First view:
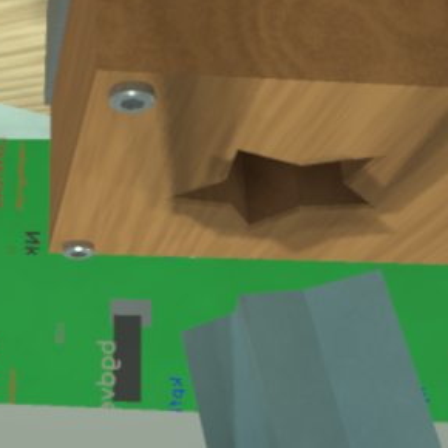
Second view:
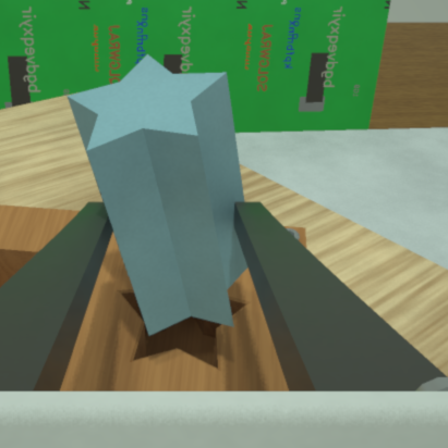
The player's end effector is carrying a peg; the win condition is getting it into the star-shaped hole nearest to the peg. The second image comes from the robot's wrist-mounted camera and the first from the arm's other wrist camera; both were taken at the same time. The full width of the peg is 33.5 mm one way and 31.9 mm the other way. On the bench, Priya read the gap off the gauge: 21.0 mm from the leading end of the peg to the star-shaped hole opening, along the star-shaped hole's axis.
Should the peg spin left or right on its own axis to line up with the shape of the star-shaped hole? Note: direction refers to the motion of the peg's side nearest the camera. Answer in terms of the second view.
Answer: Left
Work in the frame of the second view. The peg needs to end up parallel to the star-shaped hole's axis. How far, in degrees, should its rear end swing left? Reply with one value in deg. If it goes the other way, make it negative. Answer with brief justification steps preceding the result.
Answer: Tip at (190, 285)
50 mm back along its center line: (152, 132)
If it were straight, that would be at (193, 133)
The difference has a component of 40.6 px left
At about 4.83 px/mm, that's 40.6 / 4.83 = 8.4 mm
Its rear end leans asin(8.4 / 50) = 10° that way, so its tip points right
Answer: -10
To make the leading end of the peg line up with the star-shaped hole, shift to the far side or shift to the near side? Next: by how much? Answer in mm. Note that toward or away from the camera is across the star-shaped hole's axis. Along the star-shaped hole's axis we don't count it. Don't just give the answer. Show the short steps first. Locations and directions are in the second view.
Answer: The second view: tip at (190, 285), star-shaped hole at (181, 314)
The first view: tip at (289, 305), star-shaped hole at (280, 191)
Let g be the gap along the axis, d the offset away from the second view's camera, and s the offset to the right in the second view
s ≈ 2.4 mm
In the second view it looks 7.4 mm out along the axis: 0.58 g + 0.81 d - 0.01 s = 7.4
In the first view it looks 17.4 mm out along the axis: 0.94 g + 0.34 d - 0.09 s = 17.4
Solving: g = 20.8 mm, d = -5.7 mm
Answer: Far side, 5.7 mm
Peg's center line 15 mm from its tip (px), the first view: (319, 408)
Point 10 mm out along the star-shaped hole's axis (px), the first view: (287, 248)
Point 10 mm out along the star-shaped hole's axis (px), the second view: (181, 292)
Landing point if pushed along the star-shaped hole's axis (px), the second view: (189, 332)
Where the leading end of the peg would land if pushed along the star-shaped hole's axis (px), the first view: (273, 178)
